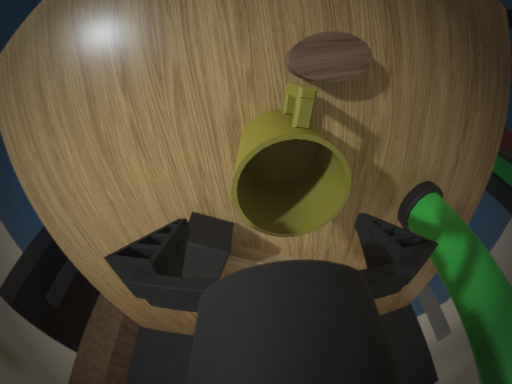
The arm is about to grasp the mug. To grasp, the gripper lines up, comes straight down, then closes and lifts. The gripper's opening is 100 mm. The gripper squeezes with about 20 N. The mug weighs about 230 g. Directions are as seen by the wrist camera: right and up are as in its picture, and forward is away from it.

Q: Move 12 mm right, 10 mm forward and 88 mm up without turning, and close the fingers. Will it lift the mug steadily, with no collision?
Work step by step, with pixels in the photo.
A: Open fingertips: (215, 90) and (356, 94)
Their height above the table: 58 mm
Way in: clear.
The fingers overlap it by 16 mm from their tips.
Width at the pads: 12 mm
Once gripped, the pads press on it head-on.
Weight: about 230 g
Center of mass: (285, 156), 60 mm horizontally from the middle of where it's gripped
The pads can hold that.
Answer: Yes

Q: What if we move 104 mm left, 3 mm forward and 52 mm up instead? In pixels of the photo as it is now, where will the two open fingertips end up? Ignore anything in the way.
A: (77, 151) and (185, 134)

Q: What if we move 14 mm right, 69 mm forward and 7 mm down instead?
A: (228, 220) and (335, 217)
